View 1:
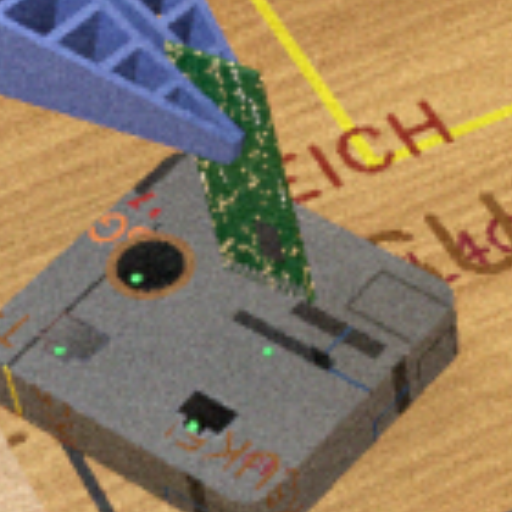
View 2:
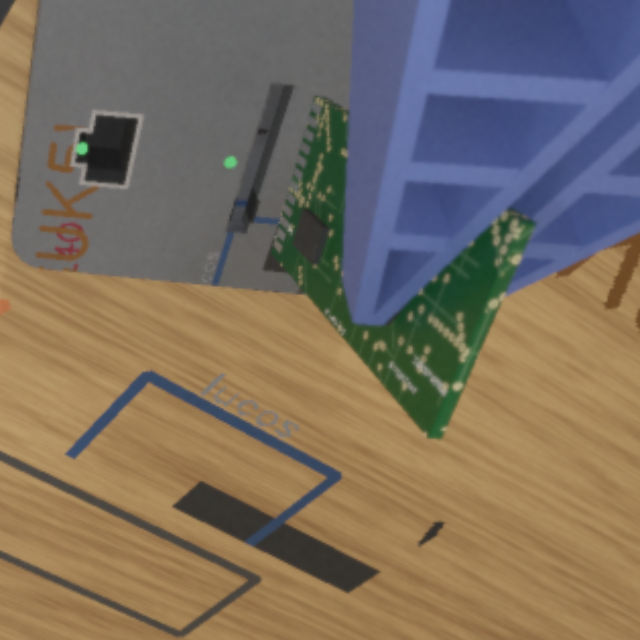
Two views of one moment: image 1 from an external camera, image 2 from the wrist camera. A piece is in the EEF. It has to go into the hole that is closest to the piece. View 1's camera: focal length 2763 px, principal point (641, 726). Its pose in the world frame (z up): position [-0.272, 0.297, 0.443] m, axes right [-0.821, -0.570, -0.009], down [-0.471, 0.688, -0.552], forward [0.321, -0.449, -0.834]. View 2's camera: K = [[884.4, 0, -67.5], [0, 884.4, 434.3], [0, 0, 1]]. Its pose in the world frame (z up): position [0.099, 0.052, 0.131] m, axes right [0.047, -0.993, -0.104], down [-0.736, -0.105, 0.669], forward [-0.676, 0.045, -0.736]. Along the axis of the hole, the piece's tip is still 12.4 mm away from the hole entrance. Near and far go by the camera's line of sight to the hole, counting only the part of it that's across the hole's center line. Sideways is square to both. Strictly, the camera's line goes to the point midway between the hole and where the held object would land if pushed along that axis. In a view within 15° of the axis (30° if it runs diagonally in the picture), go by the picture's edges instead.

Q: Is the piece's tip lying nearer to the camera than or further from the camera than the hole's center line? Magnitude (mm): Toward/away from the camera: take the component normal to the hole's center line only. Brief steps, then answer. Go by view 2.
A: View 2: tip at (296, 178), hole at (259, 164)
View 1: tip at (270, 285), hole at (282, 338)
Let g be the gap along the axis, d the offset away from view 2's camera, and s the offset to the right in view 2
s ≈ 4.5 mm
In view 2 it looks 4.4 mm out along the axis: 0.47 g + 0.88 d - 0.02 s = 4.4
In view 1 it looks 11.8 mm out along the axis: 0.67 g - 0.14 d + 0.73 s = 11.8
Solving: g = 12.4 mm, d = -1.5 mm
Final answer: Nearer, 1.5 mm
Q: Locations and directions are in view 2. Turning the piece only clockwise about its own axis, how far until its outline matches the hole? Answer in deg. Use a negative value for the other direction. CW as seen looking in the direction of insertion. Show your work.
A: Across its tip, its midline runs from (275, 252) to (319, 95)
Matched to the hole, that would run from (275, 252) to (319, 95)
So it's rolled about 0°
Final answer: 0
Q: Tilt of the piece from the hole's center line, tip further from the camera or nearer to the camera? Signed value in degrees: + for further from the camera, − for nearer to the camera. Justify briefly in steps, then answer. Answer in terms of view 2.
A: Tip at (296, 178)
50 mm back along its center line: (440, 305)
If it were straight, that would be at (378, 367)
The difference has a component of 31.9 px nearer to the camera
At about 6.49 px/mm, that's 31.9 / 6.49 = 4.9 mm
Its rear end leans asin(4.9 / 50) = 6° that way, so its tip points further from the camera
Final answer: 6
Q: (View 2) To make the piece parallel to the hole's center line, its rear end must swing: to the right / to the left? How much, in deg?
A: Left, 10°
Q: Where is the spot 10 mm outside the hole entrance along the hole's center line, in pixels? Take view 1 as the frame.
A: (277, 307)
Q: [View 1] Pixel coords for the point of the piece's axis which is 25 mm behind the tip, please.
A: (246, 192)
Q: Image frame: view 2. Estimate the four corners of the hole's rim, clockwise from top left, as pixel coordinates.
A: (272, 84), (294, 86), (246, 234), (227, 232)
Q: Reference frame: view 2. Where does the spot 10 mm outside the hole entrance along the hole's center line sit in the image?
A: (269, 190)
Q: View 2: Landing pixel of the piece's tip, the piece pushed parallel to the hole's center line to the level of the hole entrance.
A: (282, 145)
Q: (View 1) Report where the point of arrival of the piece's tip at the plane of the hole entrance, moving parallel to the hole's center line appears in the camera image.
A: (277, 323)
